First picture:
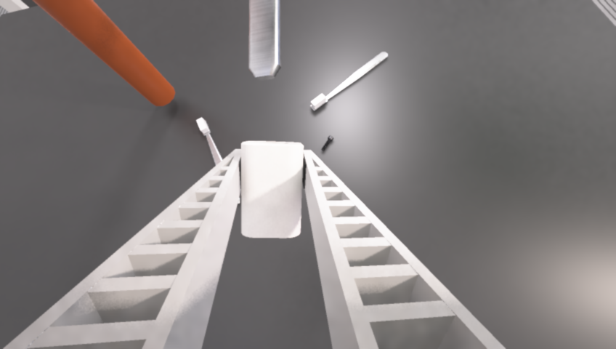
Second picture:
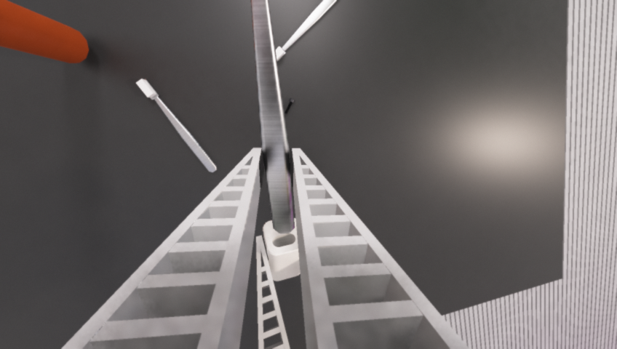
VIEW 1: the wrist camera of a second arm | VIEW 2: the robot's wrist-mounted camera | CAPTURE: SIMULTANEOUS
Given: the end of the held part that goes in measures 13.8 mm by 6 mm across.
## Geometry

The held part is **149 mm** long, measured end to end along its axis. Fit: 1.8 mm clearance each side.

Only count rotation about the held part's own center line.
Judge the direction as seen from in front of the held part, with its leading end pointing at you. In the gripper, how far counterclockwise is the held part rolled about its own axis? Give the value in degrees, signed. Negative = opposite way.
8
